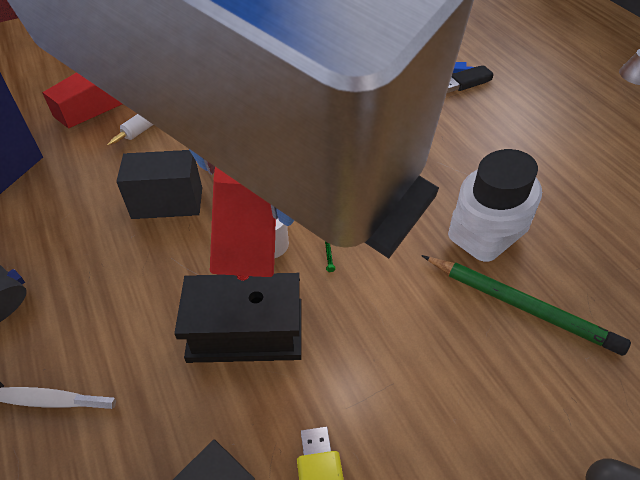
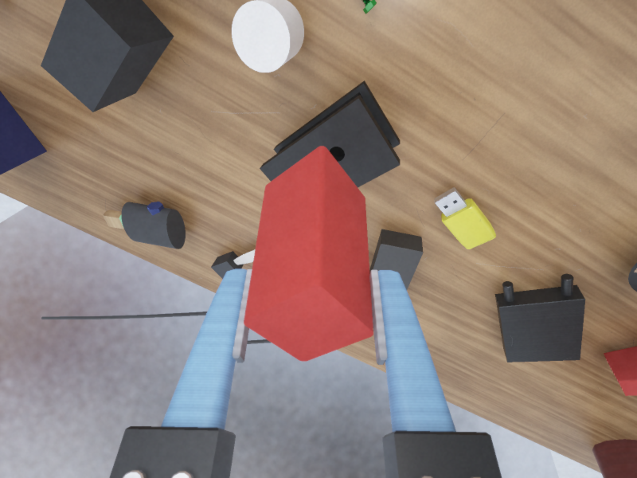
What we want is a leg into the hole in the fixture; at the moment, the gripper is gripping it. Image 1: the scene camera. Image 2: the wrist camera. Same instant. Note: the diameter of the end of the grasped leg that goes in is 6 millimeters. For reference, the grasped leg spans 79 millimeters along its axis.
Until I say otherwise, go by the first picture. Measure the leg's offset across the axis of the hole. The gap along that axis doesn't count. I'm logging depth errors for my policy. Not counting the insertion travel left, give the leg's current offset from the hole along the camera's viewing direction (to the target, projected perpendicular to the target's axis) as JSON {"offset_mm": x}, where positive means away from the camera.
{"offset_mm": 5.0}
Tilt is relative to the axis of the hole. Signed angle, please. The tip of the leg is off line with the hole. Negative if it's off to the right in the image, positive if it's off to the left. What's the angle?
7°
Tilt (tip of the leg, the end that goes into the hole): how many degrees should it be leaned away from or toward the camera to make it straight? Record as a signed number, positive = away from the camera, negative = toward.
-8°
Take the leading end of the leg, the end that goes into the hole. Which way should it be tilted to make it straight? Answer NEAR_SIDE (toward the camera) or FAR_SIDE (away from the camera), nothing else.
NEAR_SIDE
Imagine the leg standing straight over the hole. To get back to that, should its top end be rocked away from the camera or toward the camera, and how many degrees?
Away from the camera, 8 degrees.
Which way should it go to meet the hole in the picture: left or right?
Right
